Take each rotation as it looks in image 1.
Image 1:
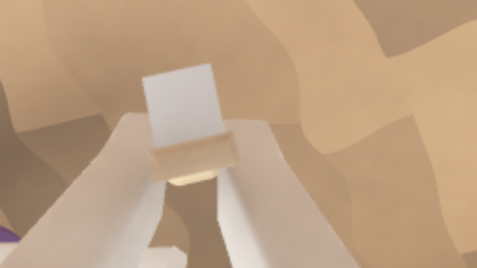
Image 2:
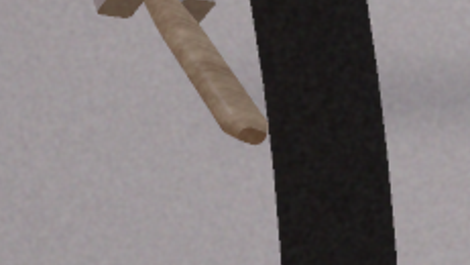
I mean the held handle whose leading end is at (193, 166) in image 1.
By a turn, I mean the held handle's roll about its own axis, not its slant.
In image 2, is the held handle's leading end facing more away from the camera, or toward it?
Toward
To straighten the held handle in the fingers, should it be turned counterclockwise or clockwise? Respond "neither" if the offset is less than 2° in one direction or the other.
Clockwise
